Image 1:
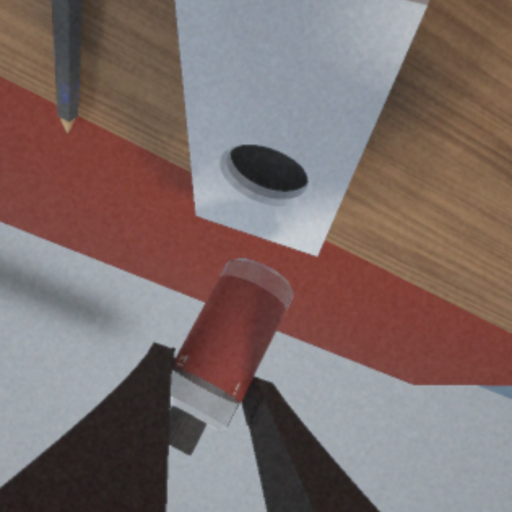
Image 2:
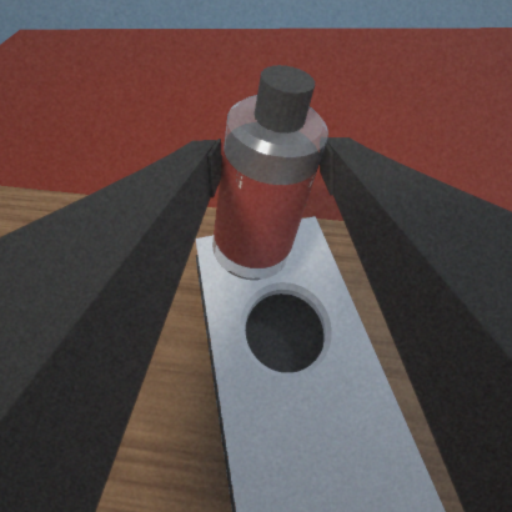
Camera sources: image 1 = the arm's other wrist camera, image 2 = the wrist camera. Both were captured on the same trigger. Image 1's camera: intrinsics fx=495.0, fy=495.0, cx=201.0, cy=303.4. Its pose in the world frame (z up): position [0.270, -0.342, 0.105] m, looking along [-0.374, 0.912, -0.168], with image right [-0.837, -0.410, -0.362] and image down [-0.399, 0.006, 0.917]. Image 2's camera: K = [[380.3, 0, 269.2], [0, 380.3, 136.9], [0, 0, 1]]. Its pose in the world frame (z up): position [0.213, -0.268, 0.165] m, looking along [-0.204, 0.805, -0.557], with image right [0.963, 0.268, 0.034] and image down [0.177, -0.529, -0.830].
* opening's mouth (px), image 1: (264, 177)
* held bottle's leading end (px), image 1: (261, 276)
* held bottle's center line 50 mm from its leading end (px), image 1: (199, 395)
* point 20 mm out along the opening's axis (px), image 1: (245, 223)
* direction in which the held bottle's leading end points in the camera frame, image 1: [0.47, -0.85, 0.24]
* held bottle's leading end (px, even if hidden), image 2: (250, 248)
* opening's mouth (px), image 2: (285, 325)
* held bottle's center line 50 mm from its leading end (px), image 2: (274, 139)
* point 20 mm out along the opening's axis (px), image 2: (291, 300)
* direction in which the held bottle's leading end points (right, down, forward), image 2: [-0.16, 0.78, 0.60]
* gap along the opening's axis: 29.4 mm
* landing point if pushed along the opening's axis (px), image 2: (248, 288)
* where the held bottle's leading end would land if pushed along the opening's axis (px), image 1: (286, 211)
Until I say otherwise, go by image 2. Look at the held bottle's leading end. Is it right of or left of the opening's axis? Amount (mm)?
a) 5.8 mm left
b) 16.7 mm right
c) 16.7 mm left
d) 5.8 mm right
c
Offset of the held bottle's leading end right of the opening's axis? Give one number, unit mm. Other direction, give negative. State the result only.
-16.7
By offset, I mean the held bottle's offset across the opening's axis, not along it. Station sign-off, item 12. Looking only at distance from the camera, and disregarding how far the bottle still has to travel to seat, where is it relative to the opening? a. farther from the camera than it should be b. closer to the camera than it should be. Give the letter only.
a
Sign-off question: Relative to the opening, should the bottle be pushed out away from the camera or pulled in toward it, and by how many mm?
In toward the camera, 12.3 mm
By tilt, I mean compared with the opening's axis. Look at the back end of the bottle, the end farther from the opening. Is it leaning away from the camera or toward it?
Away
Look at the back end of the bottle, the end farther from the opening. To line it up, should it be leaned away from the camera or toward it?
Toward it
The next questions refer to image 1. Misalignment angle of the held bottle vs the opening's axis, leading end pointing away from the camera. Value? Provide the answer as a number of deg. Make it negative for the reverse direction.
-2
